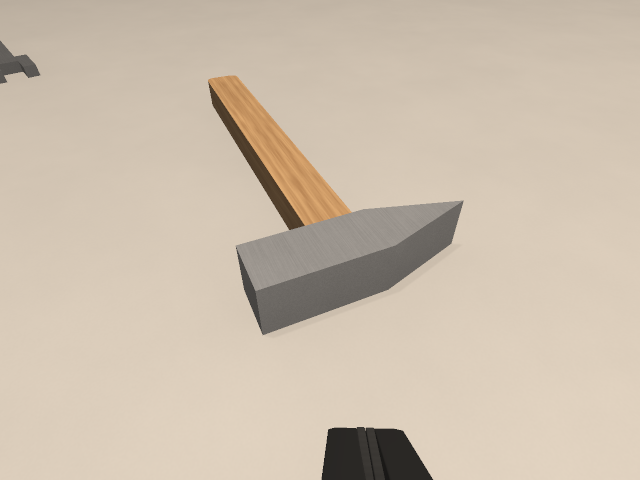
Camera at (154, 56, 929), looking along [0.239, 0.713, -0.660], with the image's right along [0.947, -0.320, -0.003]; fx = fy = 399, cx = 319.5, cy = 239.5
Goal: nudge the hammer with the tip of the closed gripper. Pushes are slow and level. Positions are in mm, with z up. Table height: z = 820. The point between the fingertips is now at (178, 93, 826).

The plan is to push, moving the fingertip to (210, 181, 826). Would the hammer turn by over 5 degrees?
Yes.
